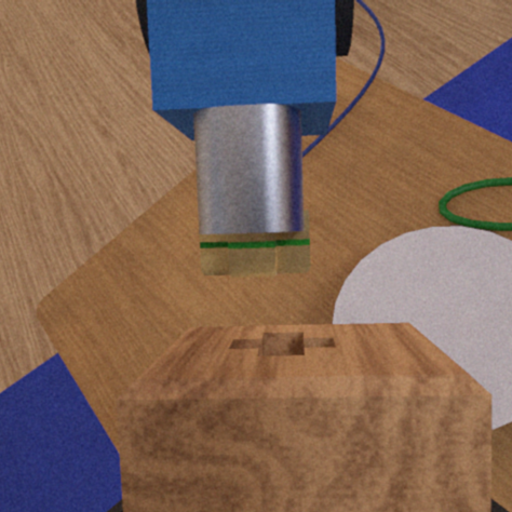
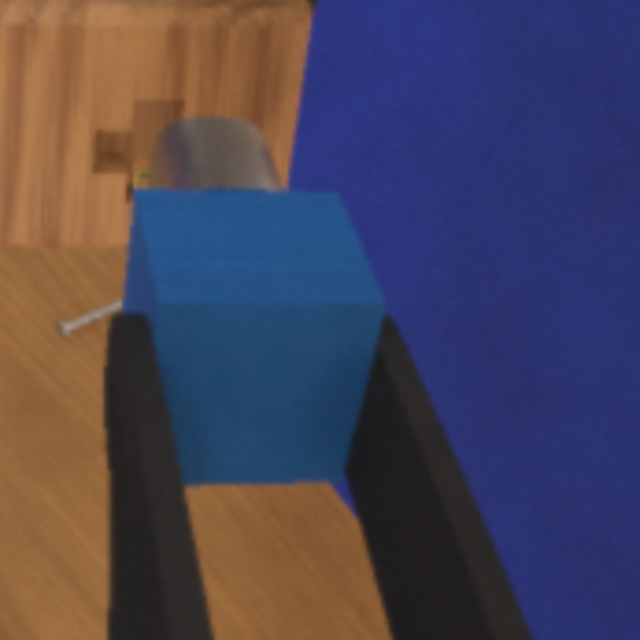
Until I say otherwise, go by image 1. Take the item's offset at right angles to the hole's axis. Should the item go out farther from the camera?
Yes
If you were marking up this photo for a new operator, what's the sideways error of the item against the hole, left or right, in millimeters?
Left, 3.7 mm
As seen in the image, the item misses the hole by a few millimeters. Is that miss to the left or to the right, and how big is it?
To the left, 3.7 mm
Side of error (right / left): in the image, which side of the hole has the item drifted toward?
Left
